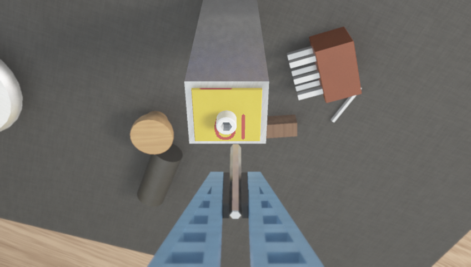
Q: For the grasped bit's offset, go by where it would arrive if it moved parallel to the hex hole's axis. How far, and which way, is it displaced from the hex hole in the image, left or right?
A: 3.6 mm right
